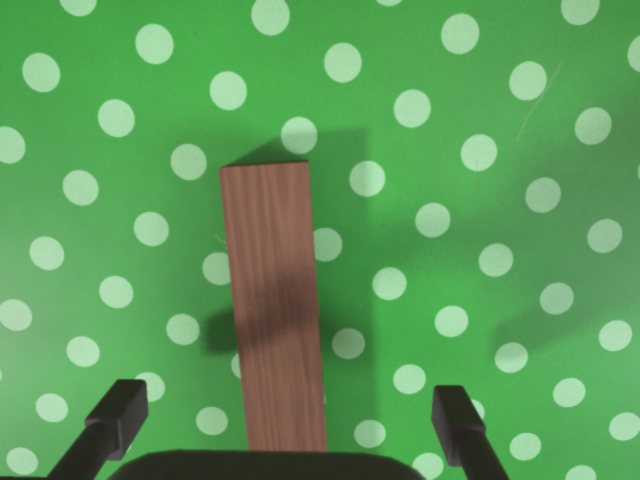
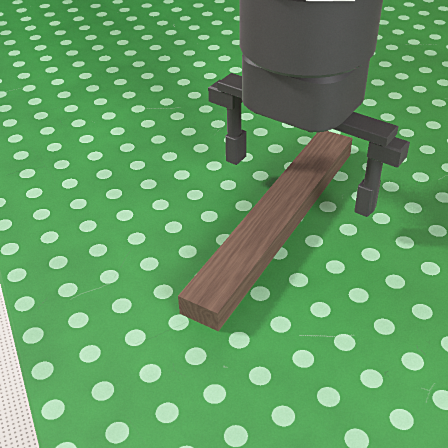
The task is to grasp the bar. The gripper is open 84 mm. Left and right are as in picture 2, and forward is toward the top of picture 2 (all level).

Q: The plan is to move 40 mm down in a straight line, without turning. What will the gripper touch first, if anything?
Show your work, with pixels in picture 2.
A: Path of the gripper's tip: (297, 182) to (293, 230)
Height above the table: 18 mm to -22 mm
After 19 mm, a finger hits the table at (363, 240).
Answer: The table
